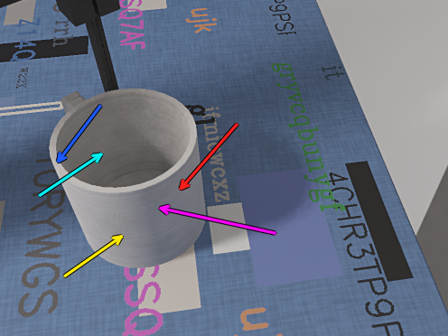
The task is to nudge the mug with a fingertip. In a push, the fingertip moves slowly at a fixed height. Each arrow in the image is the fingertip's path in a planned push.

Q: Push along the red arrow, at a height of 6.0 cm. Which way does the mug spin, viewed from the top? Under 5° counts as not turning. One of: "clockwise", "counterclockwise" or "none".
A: clockwise
